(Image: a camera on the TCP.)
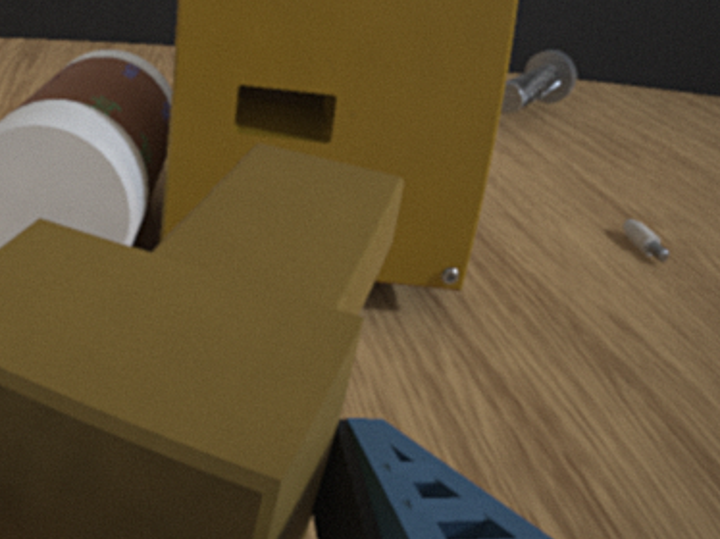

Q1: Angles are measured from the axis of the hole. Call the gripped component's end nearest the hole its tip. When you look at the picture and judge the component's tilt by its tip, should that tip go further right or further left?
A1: The tip should go further left.
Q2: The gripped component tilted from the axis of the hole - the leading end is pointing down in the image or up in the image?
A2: Up
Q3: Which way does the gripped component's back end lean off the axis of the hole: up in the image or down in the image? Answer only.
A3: Down
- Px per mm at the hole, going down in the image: 3.5
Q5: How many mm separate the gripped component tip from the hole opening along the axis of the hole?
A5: Unclear when looking along the axis: roughly 71 to 94 mm. A side view would settle it.
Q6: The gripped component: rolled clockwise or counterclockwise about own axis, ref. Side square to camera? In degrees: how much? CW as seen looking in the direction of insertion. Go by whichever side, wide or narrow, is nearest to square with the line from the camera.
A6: 23° counterclockwise
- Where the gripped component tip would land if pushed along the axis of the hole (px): (306, 87)
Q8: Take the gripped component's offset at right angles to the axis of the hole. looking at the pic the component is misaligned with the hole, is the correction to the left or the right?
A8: to the left
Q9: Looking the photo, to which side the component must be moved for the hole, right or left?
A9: Left
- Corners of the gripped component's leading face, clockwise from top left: (255, 142), (404, 178), (391, 247), (248, 209)
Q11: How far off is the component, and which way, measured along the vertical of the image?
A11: 8.1 mm toward the top
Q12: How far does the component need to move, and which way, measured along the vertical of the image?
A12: 8.1 mm toward the bottom
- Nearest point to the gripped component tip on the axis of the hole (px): (288, 234)
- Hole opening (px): (284, 114)
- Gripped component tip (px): (323, 194)
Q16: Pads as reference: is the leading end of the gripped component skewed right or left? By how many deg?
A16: 25° right
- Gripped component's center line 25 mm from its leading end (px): (276, 264)
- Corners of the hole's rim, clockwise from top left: (237, 84), (337, 95), (330, 144), (233, 133)
